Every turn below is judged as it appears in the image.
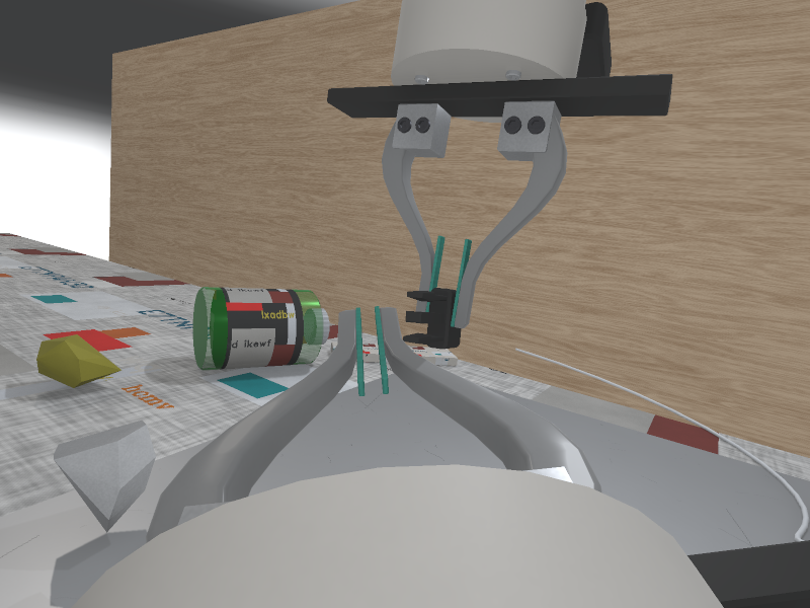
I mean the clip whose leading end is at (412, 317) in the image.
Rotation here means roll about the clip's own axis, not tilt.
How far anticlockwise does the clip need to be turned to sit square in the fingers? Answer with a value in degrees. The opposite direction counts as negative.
-6
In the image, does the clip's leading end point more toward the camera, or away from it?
toward
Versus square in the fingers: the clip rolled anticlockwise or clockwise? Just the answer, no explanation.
anticlockwise
